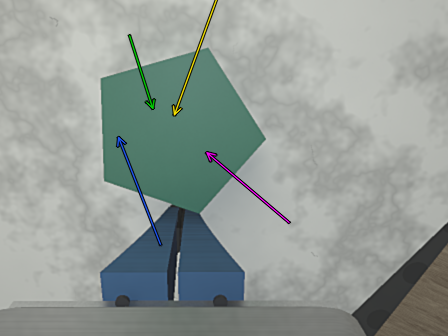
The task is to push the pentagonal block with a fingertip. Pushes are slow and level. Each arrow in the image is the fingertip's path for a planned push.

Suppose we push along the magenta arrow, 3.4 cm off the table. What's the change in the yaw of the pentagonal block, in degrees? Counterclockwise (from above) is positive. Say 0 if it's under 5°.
0
